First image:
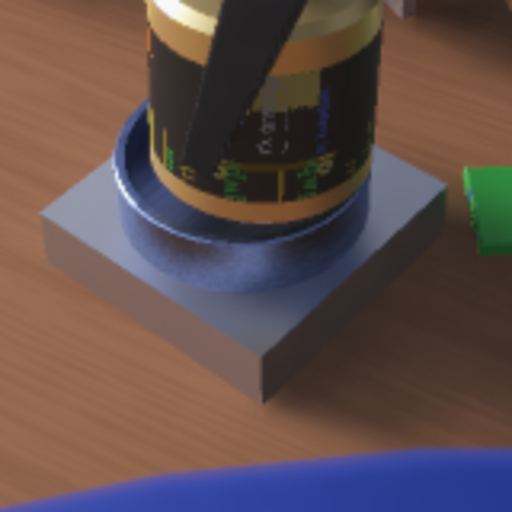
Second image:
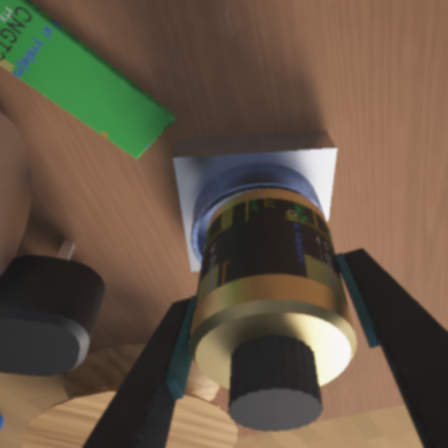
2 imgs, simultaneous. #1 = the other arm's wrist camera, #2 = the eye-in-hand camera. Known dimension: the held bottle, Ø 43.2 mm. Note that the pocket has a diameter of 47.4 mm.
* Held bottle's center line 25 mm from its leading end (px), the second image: (270, 292)
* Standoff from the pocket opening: 4.0 mm
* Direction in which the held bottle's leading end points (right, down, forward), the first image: [0.02, 0.79, 0.62]
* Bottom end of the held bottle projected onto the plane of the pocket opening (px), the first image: (261, 171)
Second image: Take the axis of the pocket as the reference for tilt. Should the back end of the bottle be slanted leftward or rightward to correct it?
It should be slanted rightward.
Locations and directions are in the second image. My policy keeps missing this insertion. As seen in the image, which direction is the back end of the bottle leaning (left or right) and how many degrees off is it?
Left, 4.8 degrees
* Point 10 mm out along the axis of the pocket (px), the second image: (263, 259)
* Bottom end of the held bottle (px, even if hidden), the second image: (267, 233)
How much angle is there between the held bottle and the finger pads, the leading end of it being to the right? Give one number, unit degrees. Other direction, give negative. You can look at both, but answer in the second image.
4.9
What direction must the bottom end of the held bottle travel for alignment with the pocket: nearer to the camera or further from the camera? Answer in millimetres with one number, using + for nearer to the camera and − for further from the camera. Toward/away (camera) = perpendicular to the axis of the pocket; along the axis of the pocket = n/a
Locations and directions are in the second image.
-6.7
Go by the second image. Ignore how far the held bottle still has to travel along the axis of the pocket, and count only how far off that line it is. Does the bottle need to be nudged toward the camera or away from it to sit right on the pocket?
Away from it
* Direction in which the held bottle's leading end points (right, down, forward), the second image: [-0.02, -0.56, 0.83]
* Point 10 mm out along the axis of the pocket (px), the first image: (240, 113)
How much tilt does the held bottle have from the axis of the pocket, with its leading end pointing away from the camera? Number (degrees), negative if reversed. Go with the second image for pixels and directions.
-0.8
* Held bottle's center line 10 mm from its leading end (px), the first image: (262, 116)
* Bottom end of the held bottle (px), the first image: (261, 157)
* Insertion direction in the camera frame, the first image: [0.06, 0.74, 0.68]
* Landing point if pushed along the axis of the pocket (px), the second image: (266, 225)
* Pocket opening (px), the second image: (260, 239)
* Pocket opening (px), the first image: (241, 150)
